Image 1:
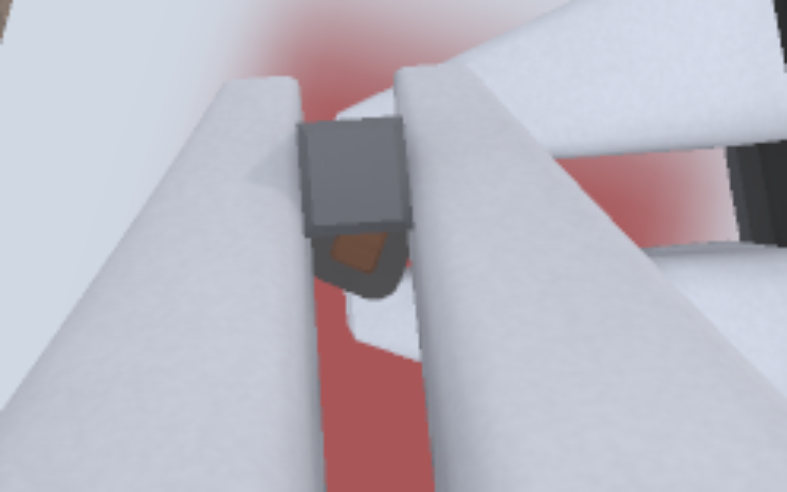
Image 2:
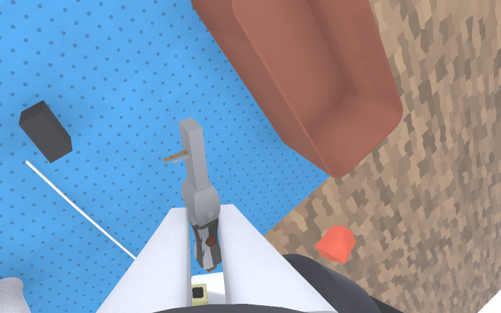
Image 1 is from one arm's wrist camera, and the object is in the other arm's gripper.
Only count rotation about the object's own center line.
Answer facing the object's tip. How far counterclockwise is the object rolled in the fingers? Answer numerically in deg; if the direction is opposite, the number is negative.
-25

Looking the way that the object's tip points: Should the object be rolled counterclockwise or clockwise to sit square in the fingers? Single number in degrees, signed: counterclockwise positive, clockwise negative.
-25

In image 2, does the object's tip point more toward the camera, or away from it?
Away

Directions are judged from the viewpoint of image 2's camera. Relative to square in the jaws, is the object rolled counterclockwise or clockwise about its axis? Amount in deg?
Counterclockwise, 25 degrees
